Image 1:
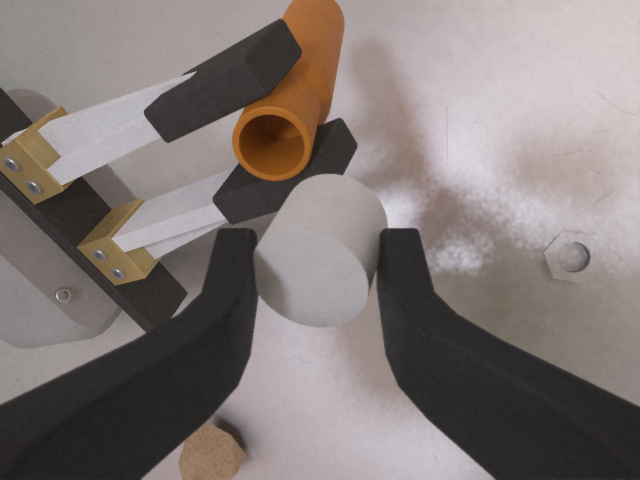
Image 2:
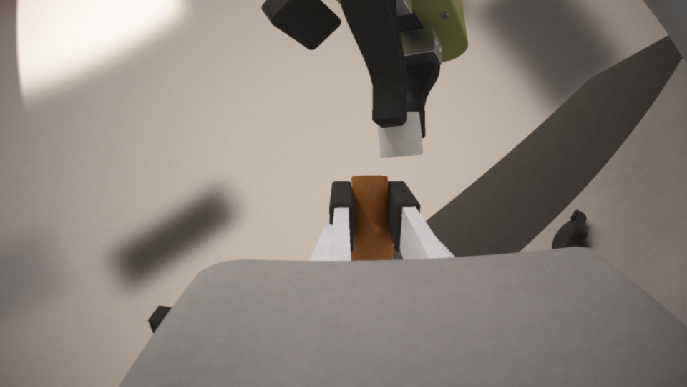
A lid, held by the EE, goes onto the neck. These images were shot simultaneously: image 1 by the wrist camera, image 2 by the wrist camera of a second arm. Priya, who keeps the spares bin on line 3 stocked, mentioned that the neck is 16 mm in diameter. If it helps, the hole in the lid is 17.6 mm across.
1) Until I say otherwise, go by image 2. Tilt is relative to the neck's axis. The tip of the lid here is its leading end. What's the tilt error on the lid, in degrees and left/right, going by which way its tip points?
4° right
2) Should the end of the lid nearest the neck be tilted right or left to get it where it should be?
left
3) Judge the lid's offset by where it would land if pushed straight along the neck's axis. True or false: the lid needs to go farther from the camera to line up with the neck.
False
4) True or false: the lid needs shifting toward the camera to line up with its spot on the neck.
True
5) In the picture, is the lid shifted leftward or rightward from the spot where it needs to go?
It's shifted rightward.
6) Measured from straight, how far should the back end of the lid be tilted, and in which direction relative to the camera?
10°, away from the camera
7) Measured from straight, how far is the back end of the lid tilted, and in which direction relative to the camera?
10°, toward the camera
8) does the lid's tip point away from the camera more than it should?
yes
